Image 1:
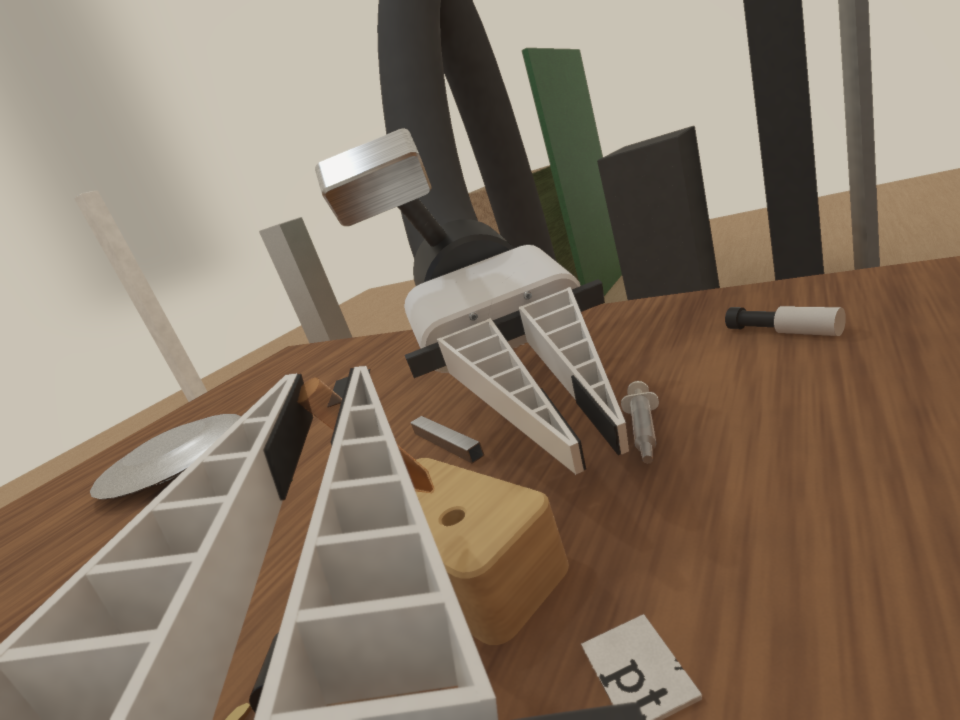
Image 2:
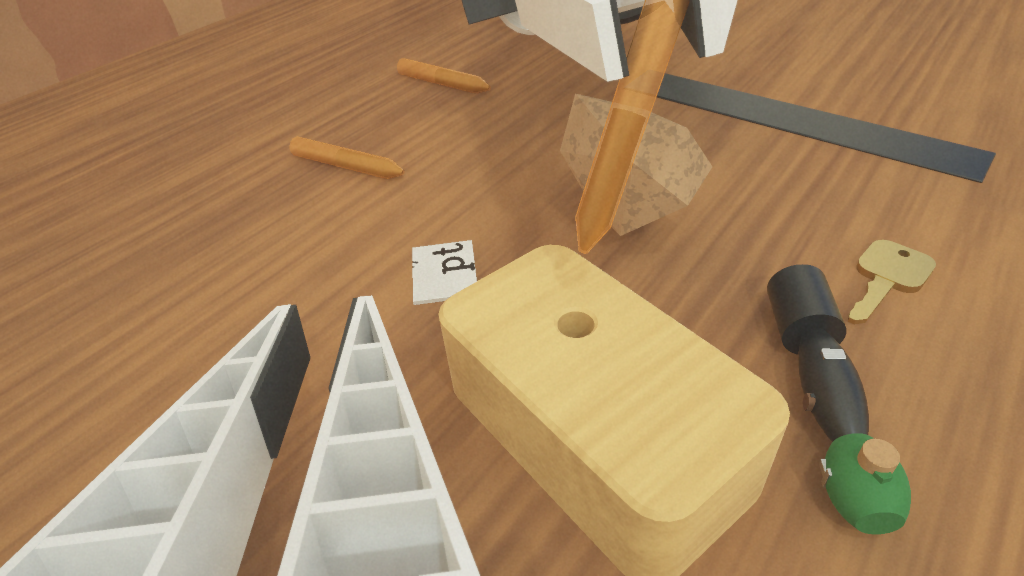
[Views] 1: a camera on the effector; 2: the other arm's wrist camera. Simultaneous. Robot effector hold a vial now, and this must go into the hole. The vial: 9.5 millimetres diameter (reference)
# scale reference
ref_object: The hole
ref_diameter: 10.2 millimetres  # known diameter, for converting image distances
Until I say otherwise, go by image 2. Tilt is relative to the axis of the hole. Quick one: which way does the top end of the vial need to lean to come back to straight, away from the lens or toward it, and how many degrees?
Toward the lens, 19°

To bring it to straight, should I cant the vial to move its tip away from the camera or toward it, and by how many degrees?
Tip away from the camera, 19°

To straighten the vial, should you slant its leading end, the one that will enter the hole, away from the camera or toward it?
away

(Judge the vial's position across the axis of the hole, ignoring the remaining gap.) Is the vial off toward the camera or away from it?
away

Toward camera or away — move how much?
7.5 mm toward the camera.

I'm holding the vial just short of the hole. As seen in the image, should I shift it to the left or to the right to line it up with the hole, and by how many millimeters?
To the left, 1.8 mm

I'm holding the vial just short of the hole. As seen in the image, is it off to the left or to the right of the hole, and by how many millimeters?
To the right, 1.8 mm

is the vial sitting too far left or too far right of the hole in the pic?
too far right

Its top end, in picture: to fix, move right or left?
left

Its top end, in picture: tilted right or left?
right
